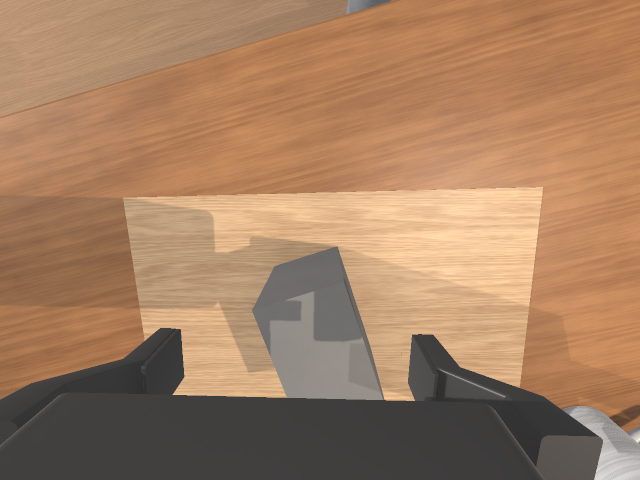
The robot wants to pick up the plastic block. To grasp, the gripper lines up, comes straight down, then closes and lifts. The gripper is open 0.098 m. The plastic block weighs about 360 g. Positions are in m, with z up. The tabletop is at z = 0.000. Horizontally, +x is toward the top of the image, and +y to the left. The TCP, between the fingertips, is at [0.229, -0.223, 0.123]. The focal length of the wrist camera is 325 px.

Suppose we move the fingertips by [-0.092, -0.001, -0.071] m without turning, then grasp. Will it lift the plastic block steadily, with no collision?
No.
